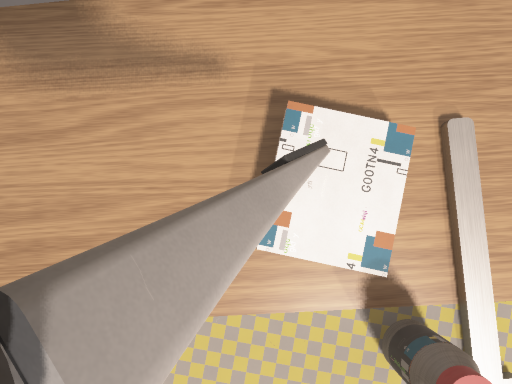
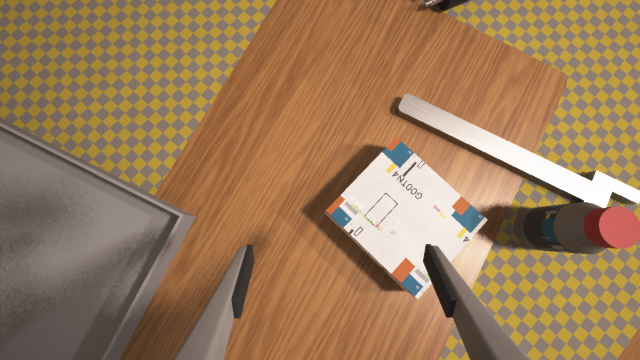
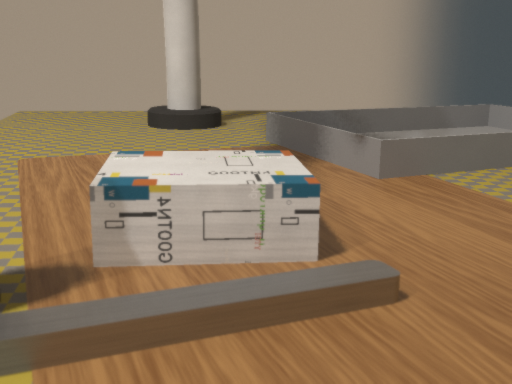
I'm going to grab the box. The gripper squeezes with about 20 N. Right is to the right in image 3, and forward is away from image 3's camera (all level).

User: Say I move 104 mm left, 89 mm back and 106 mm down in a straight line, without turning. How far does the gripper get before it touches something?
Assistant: All the way
